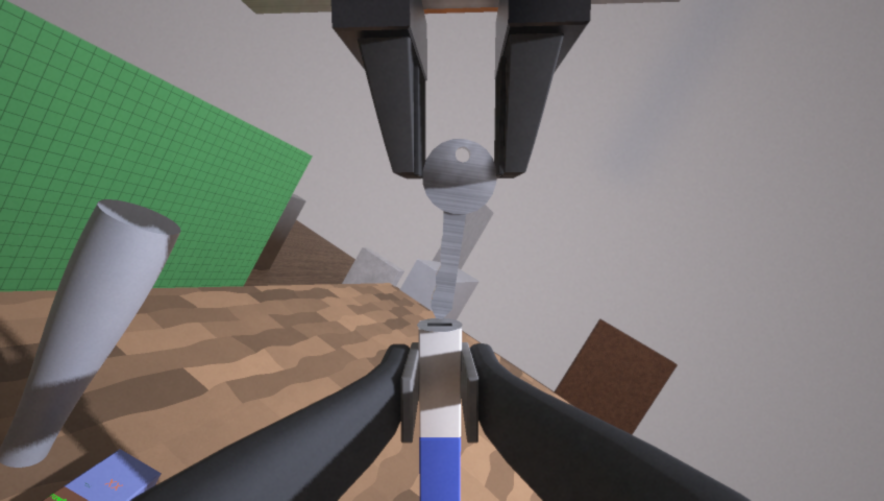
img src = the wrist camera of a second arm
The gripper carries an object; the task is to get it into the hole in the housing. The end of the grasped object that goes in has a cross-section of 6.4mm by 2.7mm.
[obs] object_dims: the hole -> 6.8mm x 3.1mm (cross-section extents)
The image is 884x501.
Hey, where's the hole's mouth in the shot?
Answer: [439, 324]
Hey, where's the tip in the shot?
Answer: [439, 317]
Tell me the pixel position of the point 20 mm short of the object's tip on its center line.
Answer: [449, 247]
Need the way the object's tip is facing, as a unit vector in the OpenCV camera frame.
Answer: [-0.14, 0.98, 0.13]
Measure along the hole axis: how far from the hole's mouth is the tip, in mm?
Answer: 0.9 mm
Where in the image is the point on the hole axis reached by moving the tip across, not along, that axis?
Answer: [439, 321]
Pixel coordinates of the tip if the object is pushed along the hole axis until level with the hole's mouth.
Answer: [439, 320]
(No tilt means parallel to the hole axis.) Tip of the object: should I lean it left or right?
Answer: Right.
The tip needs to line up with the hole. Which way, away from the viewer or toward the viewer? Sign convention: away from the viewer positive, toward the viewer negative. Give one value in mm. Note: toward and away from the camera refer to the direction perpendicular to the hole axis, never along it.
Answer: -4.0
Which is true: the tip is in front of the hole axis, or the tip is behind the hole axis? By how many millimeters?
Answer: 4.0 mm behind
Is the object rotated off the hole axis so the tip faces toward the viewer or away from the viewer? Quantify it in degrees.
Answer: 0°
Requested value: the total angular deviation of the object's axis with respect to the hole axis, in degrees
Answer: 8
